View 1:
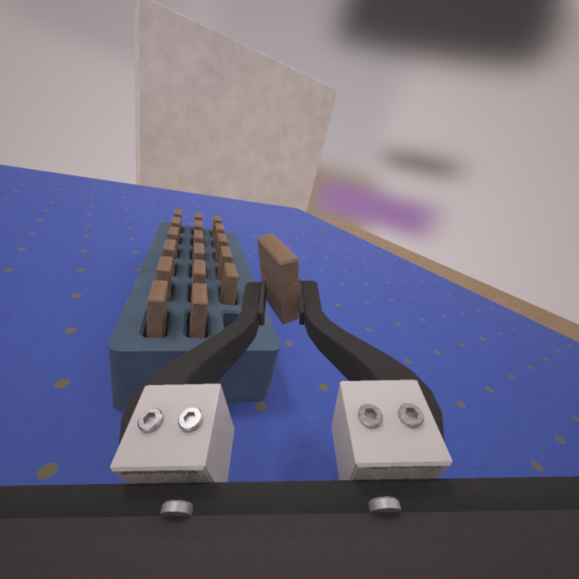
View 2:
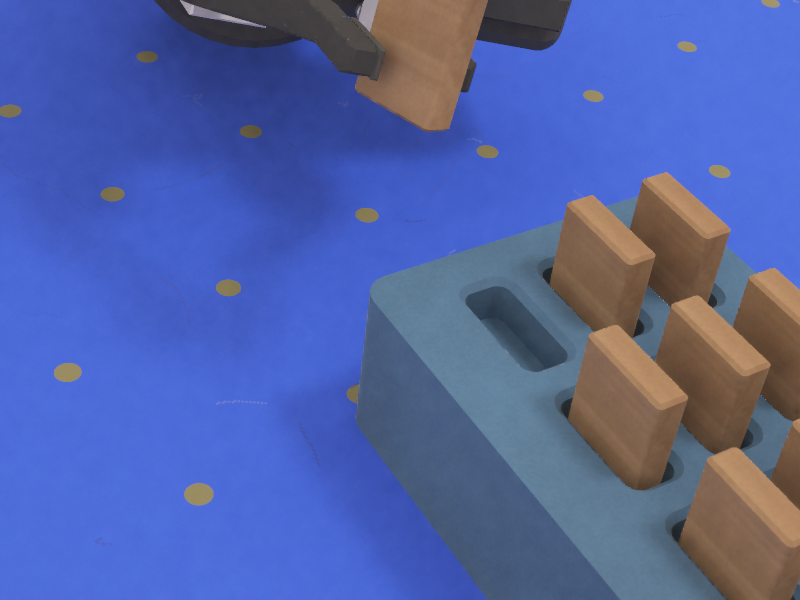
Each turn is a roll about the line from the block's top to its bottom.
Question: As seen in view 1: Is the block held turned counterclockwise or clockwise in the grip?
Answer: Counterclockwise
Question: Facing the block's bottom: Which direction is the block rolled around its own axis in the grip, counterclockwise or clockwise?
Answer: Clockwise
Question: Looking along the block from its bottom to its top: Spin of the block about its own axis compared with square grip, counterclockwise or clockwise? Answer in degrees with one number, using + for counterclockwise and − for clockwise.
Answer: -25
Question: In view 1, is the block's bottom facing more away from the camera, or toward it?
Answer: Away
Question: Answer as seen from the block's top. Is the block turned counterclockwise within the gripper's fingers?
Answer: Yes
